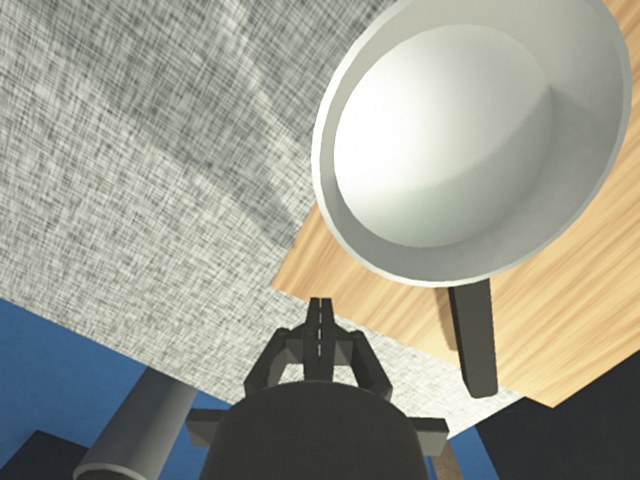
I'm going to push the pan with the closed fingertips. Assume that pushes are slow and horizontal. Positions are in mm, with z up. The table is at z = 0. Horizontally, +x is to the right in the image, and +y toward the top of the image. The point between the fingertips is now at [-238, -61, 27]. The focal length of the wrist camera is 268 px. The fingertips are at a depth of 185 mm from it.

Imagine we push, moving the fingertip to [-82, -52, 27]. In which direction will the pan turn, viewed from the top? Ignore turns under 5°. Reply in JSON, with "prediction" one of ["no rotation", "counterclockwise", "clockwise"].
{"prediction": "counterclockwise"}

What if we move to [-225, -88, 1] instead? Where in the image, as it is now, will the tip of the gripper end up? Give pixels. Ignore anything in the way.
[337, 313]

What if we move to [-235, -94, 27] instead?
[324, 344]
